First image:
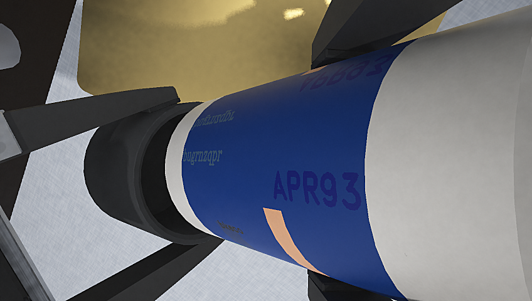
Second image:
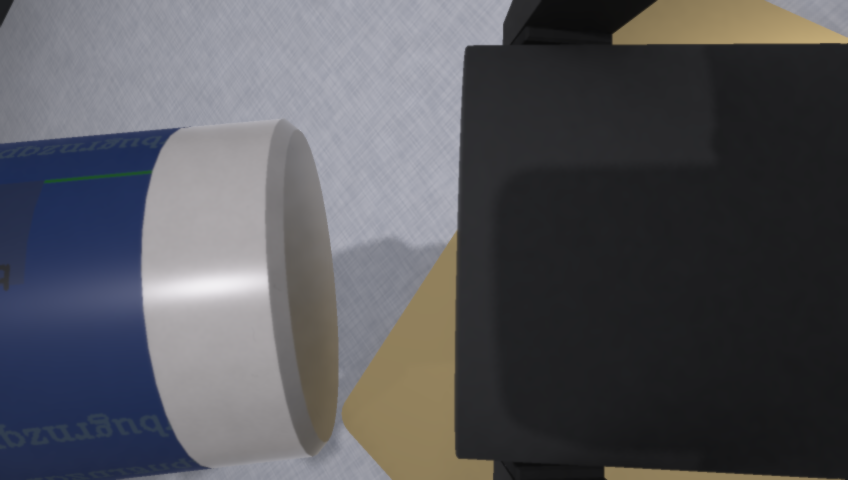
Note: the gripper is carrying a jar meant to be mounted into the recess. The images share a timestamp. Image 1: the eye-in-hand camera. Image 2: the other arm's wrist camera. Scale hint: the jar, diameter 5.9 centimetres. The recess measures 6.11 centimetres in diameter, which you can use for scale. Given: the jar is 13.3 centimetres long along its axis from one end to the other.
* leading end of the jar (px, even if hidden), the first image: [229, 166]
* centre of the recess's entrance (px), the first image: [201, 173]
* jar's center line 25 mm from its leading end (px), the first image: [262, 167]
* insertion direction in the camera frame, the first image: [-0.71, -0.04, 0.70]
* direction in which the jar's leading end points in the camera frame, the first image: [-0.58, 0.02, 0.81]
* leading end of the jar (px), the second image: [317, 282]
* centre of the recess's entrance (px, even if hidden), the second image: [462, 250]
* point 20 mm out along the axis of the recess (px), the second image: [352, 248]
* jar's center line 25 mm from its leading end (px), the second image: [177, 297]
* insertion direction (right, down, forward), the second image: [1.00, 0.02, -0.08]
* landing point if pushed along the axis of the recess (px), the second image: [461, 287]
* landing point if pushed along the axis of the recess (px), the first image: [195, 162]
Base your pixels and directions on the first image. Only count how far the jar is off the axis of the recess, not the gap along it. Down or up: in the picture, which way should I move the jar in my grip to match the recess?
down
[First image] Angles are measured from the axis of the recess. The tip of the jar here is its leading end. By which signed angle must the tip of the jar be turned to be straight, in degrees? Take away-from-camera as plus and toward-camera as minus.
-10°
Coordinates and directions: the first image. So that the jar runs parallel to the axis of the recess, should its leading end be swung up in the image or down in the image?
up
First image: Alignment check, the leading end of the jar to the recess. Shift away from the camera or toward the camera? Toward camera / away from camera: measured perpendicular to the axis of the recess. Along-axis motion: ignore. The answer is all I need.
away
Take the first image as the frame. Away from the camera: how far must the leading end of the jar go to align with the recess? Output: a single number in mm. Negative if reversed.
+4.6
